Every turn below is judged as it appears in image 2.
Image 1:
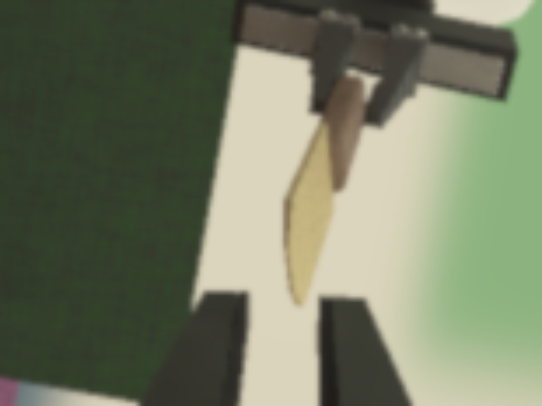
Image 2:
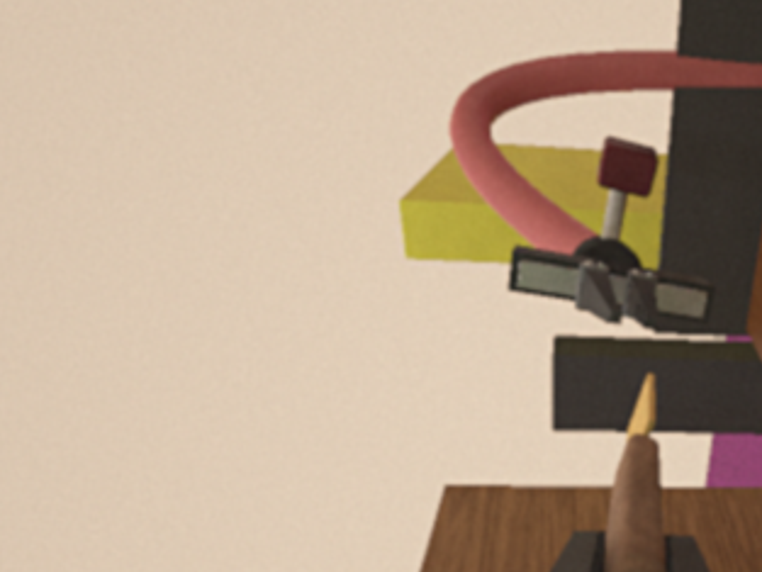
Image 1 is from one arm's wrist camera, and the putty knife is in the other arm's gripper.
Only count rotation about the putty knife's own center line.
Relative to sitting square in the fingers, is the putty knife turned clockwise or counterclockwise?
Clockwise
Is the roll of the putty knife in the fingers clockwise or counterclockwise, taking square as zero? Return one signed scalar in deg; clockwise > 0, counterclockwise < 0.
16
